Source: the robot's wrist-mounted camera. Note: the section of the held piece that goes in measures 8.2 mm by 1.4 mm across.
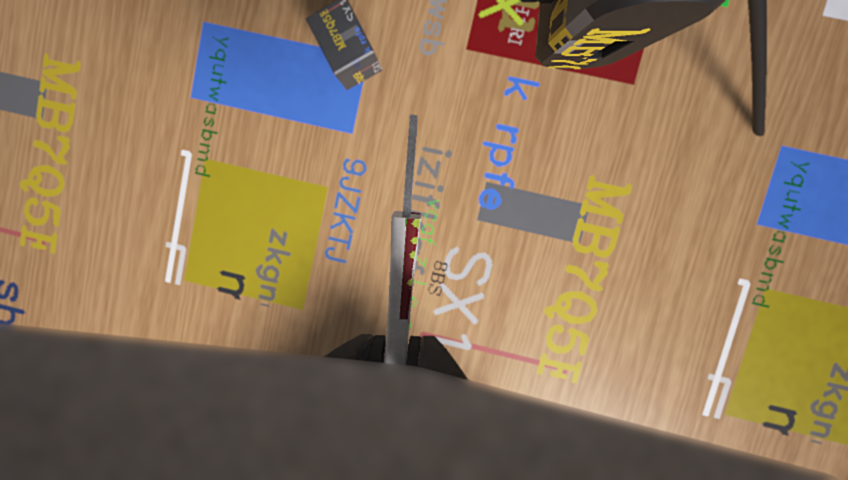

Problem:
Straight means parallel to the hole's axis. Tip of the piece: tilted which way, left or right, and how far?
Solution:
3° to the right
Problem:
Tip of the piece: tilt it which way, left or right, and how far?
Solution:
3° to the left
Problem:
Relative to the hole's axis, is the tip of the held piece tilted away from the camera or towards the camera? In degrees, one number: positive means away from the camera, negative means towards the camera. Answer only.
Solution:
4
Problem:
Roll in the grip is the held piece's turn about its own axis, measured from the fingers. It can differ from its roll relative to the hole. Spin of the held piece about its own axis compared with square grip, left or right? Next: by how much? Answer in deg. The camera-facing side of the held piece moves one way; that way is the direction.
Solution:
right, 3°
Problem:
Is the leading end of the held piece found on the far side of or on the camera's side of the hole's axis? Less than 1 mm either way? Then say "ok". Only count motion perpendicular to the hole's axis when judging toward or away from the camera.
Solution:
far side
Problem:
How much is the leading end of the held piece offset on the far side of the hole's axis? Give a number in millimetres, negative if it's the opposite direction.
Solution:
3.8
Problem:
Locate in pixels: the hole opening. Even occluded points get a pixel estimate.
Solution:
[608, 50]
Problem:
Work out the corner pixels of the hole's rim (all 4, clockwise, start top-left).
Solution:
[587, 58], [615, 41], [632, 41], [601, 58]
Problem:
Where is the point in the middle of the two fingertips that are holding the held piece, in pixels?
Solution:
[397, 348]
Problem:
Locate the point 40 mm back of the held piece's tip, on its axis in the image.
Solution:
[398, 325]
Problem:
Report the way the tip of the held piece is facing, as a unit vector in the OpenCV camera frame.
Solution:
[0.08, -0.98, -0.19]
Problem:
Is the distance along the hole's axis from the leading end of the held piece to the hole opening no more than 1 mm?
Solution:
no
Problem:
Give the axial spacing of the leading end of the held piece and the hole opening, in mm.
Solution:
8.9 mm
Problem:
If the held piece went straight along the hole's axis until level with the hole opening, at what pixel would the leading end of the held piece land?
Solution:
[414, 64]
